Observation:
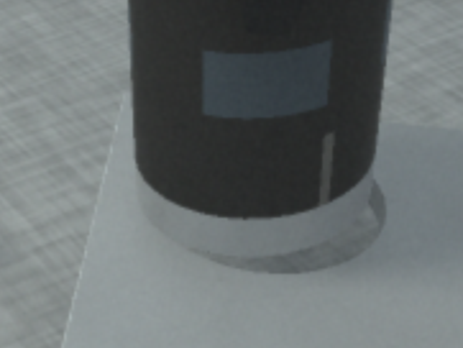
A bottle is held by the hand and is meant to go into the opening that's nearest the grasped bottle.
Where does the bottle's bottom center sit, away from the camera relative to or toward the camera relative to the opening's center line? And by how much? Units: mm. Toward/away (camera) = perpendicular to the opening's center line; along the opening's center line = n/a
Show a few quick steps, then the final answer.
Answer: Bottom at (250, 190), opening at (262, 195)
Gap along the axis ≈ 3.1 mm
Pushed straight in, it lands at (248, 202)
Its miss has a component of 8.7 px toward the camera
Scale that way ≈ 2.87 px/mm
Offset = 8.7 / 2.87 = 3.0 mm
Final answer: 3.0 mm toward
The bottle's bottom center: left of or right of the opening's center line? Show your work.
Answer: Bottom at (250, 190), opening at (262, 195)
Gap along the axis ≈ 3.1 mm
Pushed straight in, it lands at (248, 202)
Its miss has a component of 12.2 px left
Scale that way ≈ 4.87 px/mm
Offset = 12.2 / 4.87 = 2.5 mm
Final answer: left
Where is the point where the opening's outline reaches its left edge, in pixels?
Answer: (144, 176)
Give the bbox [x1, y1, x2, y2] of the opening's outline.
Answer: [142, 127, 385, 273]
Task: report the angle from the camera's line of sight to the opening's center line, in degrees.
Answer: 53
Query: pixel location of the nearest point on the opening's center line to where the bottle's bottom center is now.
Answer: (264, 184)
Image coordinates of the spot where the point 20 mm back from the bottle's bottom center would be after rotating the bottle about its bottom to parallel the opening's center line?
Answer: (267, 110)
